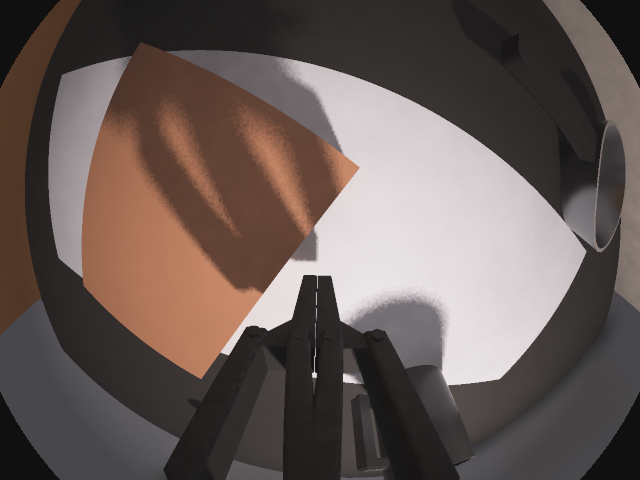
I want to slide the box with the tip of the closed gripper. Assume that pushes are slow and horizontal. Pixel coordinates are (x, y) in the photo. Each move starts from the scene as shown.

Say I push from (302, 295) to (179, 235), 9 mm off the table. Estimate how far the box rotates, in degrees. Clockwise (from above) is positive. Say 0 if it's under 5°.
0

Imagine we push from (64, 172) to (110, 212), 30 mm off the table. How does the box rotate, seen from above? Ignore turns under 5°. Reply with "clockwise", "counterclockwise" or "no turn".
no turn

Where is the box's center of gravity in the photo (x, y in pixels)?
(166, 237)

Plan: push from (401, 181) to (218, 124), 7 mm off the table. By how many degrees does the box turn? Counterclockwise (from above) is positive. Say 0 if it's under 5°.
29

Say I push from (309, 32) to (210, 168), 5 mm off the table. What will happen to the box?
It slides along with almost no turn.

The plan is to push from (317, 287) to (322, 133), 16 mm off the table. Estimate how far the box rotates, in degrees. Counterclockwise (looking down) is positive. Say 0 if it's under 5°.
15

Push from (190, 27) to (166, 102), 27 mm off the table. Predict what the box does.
It slides along with almost no turn.

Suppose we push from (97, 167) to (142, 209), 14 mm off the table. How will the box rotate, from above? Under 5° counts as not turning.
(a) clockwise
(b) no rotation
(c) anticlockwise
b

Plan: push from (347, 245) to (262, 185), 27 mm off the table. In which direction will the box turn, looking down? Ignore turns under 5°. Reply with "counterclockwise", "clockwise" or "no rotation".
counterclockwise
